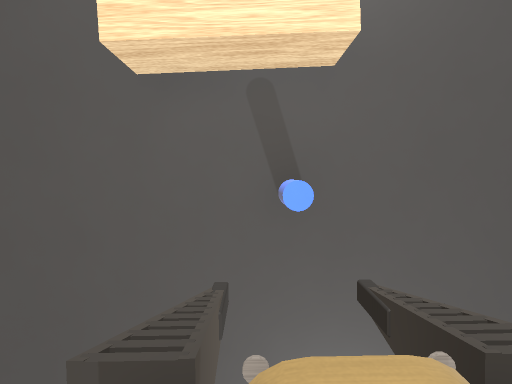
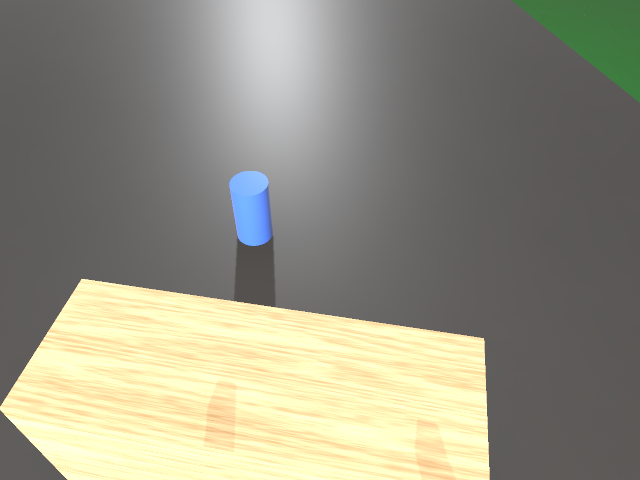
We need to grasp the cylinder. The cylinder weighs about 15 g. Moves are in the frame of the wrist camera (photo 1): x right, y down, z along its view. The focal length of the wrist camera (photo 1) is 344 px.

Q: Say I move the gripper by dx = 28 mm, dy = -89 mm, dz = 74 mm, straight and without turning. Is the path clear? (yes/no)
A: yes

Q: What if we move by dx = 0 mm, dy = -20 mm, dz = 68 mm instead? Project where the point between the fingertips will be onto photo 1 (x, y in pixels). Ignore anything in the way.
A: (281, 228)

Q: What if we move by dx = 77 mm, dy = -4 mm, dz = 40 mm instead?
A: (424, 263)

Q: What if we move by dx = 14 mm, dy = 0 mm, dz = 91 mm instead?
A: (298, 254)

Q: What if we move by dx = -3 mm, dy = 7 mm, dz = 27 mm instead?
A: (281, 290)

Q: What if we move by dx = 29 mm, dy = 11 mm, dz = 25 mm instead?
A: (344, 298)

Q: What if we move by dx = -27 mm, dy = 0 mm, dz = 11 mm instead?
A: (233, 284)

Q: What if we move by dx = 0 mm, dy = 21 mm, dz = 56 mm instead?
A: (282, 299)

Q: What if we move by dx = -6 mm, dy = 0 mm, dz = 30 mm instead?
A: (275, 274)
